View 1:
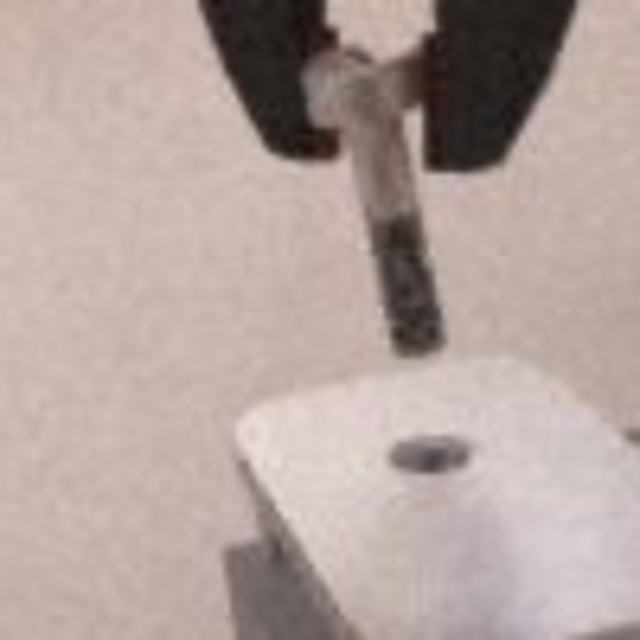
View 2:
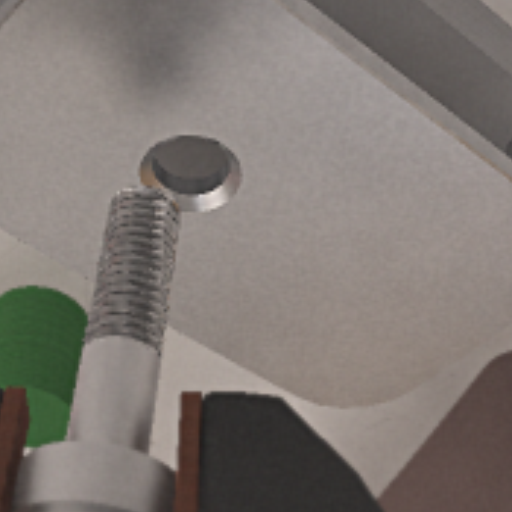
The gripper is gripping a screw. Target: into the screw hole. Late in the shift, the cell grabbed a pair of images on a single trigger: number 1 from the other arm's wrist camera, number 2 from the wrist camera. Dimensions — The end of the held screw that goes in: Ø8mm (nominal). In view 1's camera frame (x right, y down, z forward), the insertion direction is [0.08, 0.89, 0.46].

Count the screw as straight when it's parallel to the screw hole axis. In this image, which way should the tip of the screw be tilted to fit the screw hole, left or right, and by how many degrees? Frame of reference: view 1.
Left, 6 degrees

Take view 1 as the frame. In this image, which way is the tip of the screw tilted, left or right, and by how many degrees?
Right, 6 degrees

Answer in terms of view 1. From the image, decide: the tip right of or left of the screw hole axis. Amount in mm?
left, 0.5 mm

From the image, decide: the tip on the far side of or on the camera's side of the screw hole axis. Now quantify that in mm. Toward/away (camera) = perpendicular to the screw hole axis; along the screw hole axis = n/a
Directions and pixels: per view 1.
far side, 7.5 mm

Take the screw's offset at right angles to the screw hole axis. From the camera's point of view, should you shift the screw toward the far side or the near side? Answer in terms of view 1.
The near side
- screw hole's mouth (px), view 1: (432, 453)
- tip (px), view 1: (419, 348)
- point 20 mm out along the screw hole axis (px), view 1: (420, 315)
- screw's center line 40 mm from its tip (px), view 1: (360, 58)
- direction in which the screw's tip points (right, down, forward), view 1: [0.18, 0.85, 0.49]
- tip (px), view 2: (145, 208)
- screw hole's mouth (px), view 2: (190, 174)
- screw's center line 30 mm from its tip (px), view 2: (107, 447)
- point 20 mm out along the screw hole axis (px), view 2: (184, 298)
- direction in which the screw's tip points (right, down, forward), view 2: [0.07, -0.63, 0.78]
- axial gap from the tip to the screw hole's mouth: 12.5 mm
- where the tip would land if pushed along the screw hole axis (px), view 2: (152, 135)
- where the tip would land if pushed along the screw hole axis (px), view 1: (427, 431)
